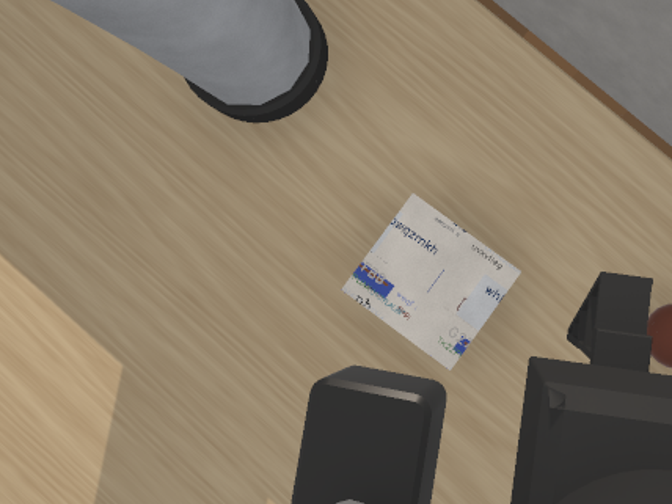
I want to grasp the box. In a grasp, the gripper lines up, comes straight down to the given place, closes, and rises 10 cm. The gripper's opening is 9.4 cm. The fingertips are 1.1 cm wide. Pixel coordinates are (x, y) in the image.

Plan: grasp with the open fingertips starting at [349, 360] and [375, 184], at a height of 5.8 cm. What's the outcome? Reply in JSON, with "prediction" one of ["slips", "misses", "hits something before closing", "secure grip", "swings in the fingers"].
{"prediction": "misses"}
